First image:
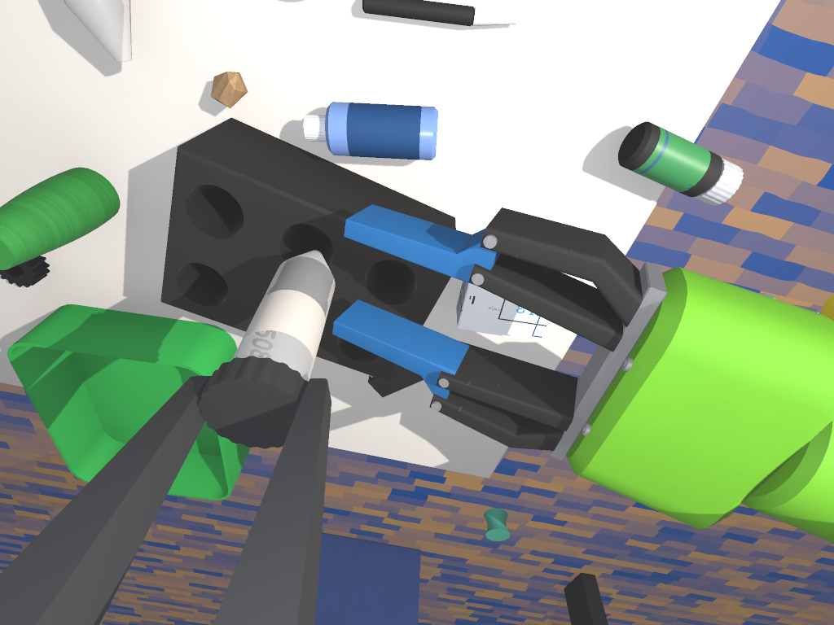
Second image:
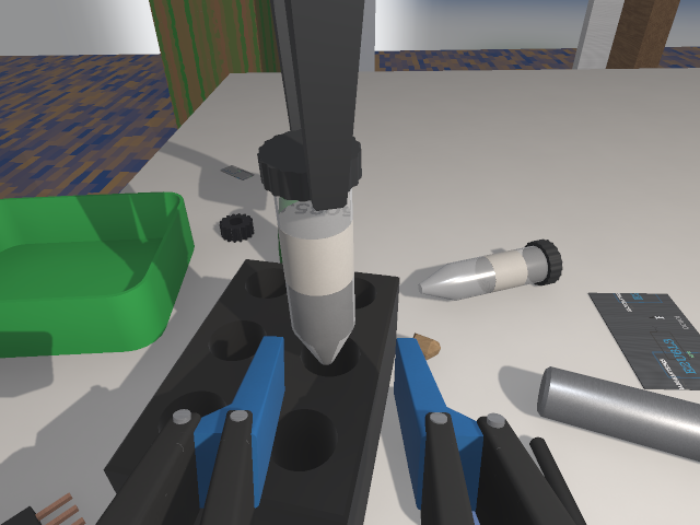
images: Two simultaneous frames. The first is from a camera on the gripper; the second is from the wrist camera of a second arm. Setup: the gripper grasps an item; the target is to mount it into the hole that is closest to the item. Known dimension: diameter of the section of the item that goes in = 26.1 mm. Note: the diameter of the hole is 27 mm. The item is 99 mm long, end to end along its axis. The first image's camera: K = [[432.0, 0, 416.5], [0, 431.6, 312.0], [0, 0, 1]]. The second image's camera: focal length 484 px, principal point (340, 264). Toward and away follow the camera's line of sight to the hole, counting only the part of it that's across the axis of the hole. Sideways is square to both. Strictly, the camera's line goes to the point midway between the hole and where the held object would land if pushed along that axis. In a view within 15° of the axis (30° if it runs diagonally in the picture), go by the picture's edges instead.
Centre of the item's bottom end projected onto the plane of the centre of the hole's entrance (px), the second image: (326, 362)
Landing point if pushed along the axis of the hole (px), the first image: (316, 254)
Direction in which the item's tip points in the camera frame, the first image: [0.00, -0.60, 0.80]
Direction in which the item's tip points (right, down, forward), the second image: [0.04, 0.79, 0.62]
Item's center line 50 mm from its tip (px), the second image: (319, 270)
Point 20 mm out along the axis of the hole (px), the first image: (295, 269)
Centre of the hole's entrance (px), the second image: (330, 353)
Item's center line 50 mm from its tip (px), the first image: (291, 318)
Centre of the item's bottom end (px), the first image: (315, 256)

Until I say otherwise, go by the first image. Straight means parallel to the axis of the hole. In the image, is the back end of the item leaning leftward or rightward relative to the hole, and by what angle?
Rightward, 3°

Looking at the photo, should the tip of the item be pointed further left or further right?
It should be pointed further right.
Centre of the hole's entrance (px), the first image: (306, 249)
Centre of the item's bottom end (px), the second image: (326, 359)
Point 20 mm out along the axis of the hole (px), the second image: (328, 320)
